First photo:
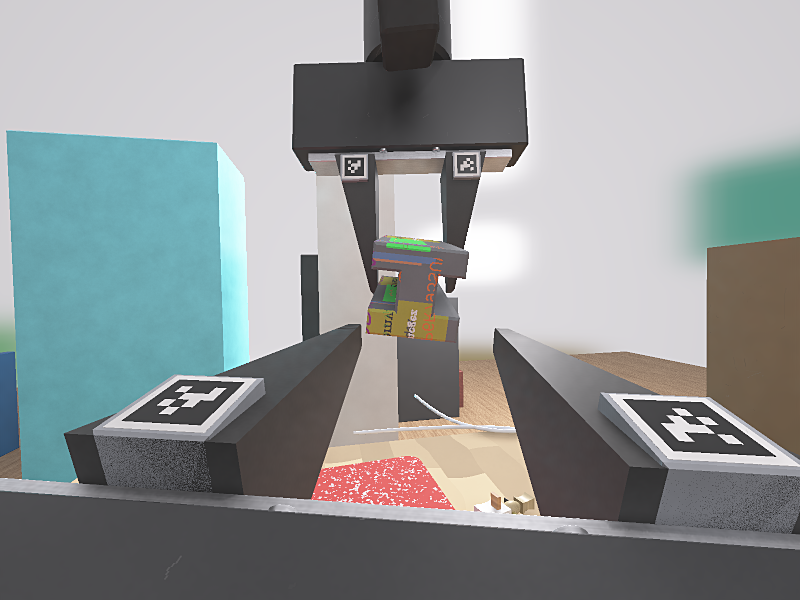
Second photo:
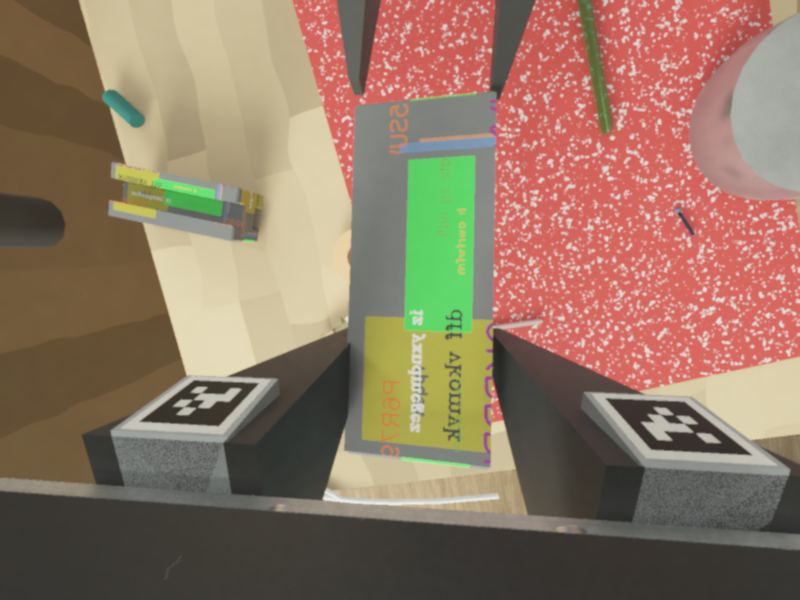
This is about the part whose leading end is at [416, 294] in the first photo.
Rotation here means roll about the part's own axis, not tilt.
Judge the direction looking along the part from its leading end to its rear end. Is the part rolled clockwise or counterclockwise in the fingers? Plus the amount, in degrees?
Clockwise, 7°
